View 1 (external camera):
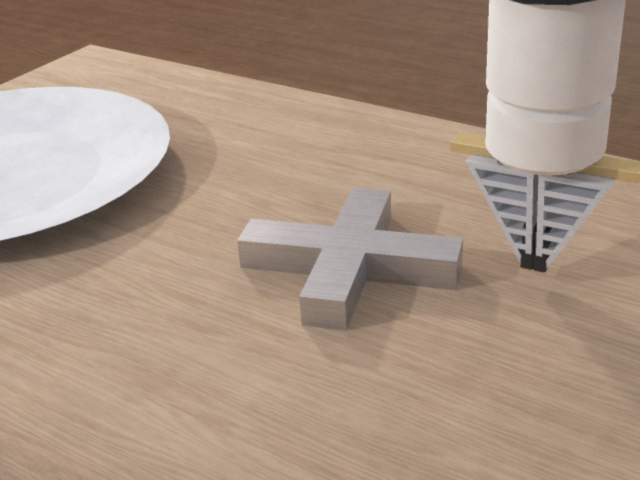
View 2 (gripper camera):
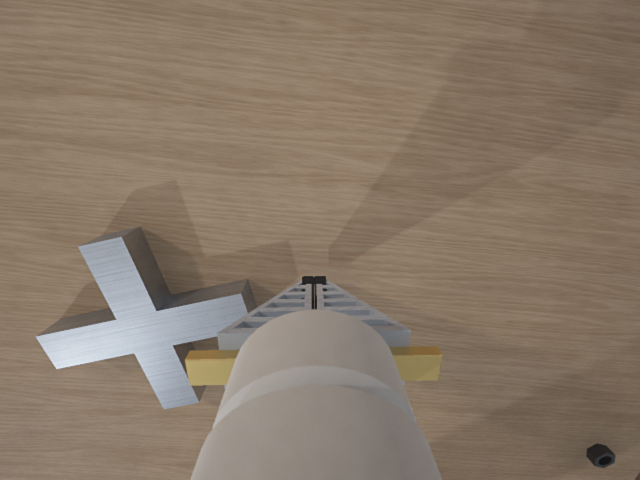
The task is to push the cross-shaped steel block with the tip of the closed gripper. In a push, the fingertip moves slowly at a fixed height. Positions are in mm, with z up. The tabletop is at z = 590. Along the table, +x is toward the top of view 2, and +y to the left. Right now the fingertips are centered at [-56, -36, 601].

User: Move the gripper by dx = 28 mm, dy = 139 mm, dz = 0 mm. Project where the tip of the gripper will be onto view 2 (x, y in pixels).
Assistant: [71, 243]

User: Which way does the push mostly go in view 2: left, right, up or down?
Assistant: left

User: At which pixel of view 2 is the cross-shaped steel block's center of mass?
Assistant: [153, 323]

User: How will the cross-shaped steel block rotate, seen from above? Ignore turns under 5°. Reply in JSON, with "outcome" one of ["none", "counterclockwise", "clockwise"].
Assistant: {"outcome": "counterclockwise"}

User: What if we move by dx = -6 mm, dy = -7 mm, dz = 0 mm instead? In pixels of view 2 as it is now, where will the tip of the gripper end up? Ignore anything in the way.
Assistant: [326, 293]
